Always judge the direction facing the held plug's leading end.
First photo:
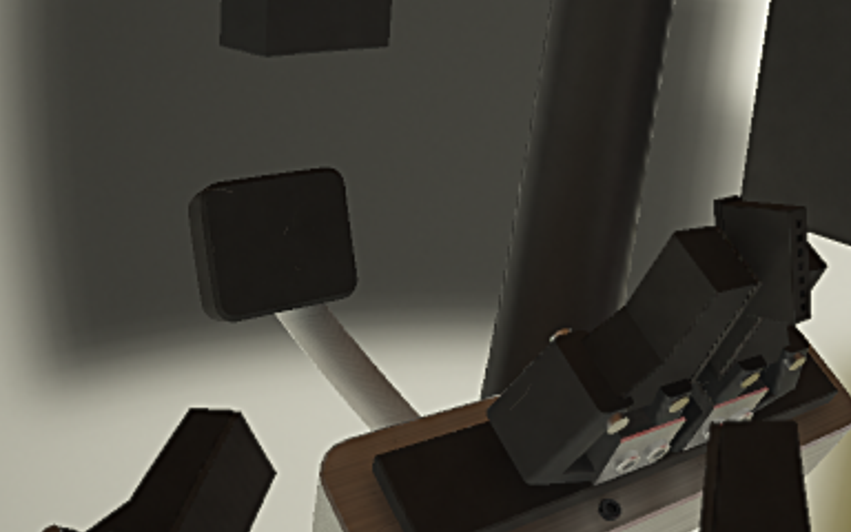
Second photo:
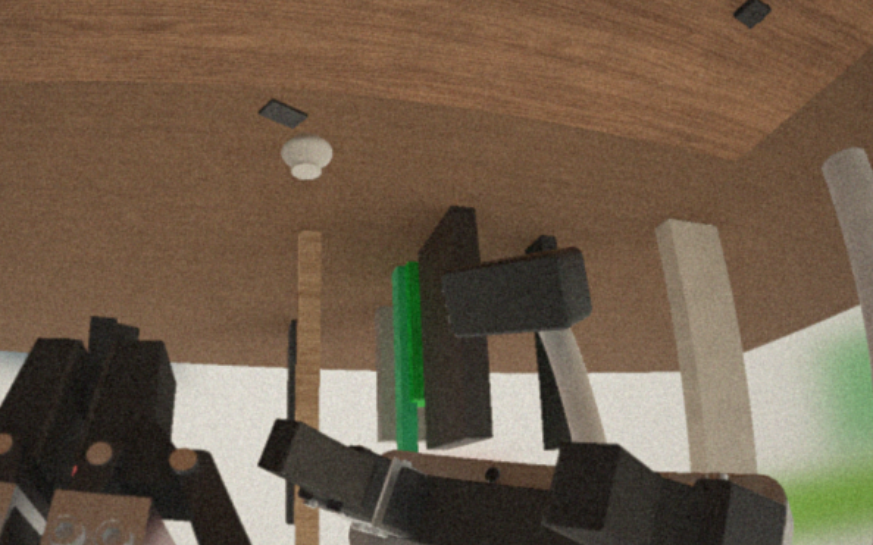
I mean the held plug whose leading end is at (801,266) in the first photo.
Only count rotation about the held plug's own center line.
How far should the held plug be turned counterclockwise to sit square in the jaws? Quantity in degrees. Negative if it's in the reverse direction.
-4
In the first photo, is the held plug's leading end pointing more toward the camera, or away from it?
toward
